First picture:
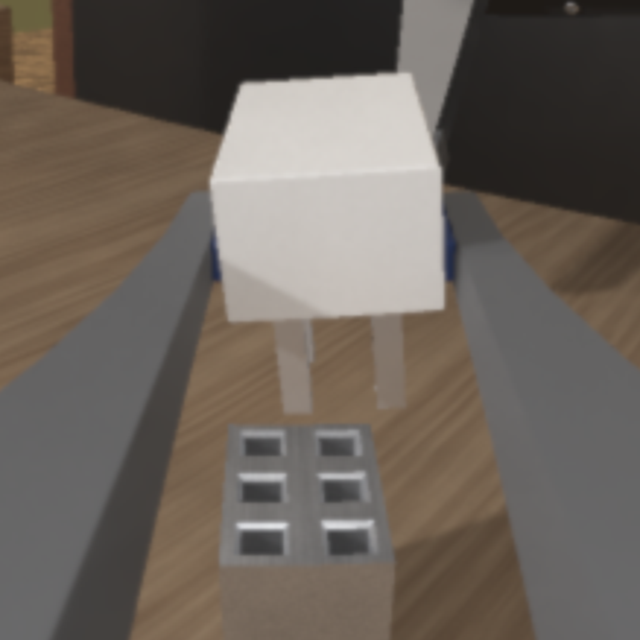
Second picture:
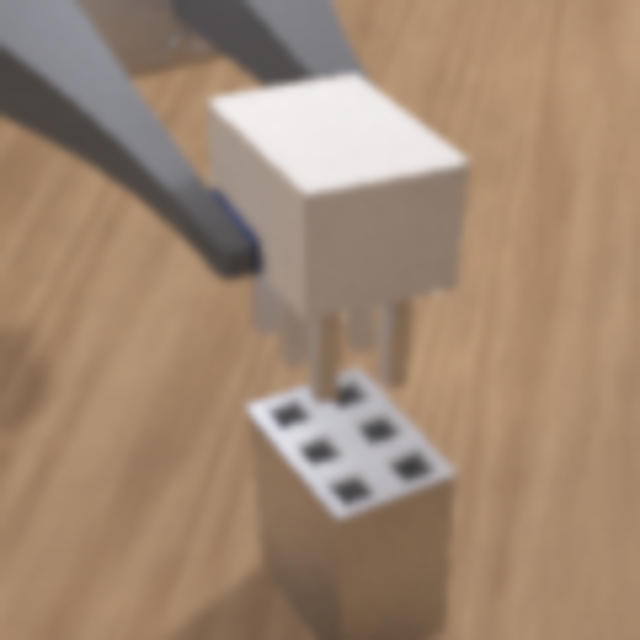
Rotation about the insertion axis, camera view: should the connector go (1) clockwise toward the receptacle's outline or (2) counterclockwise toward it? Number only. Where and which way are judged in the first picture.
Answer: 2
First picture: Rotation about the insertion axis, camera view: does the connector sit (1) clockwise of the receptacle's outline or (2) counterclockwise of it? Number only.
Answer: 1
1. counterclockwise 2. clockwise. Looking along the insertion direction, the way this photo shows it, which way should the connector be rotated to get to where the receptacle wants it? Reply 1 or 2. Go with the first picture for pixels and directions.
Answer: 1
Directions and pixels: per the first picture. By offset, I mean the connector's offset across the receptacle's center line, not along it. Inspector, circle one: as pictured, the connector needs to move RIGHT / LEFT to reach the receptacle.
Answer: Left
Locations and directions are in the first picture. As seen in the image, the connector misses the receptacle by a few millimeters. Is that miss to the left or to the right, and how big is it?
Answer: To the right, 6 mm
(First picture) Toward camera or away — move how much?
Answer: 4 mm toward the camera.
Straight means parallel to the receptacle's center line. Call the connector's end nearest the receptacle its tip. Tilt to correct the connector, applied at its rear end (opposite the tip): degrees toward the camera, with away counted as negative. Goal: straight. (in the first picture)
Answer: -4.4°
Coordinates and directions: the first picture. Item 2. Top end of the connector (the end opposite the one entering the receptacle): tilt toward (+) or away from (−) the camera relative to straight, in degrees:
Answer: 4.4°
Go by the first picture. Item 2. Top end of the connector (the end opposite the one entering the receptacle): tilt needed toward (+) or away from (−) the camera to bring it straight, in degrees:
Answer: -4.4°
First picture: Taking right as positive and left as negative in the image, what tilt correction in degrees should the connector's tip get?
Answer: -5.0°
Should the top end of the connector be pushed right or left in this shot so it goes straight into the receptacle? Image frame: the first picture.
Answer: Right.
